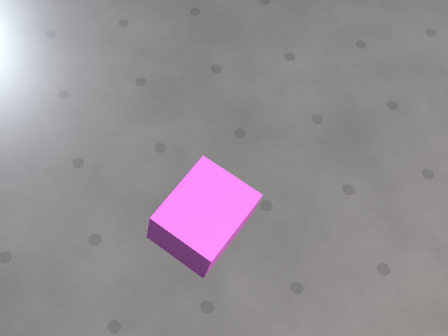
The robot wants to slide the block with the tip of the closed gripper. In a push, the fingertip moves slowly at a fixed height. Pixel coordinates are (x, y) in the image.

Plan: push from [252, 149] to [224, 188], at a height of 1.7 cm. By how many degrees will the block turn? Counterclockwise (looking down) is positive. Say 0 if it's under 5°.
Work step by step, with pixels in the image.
In the image, it goes mostly down.
The center of mass is at [203, 216]. Projected to the push's height, it's at [204, 212].
The push's line passes through the center of mass.
Pushing down, through the center of mass, slides it with almost no turn.
Answer: 0
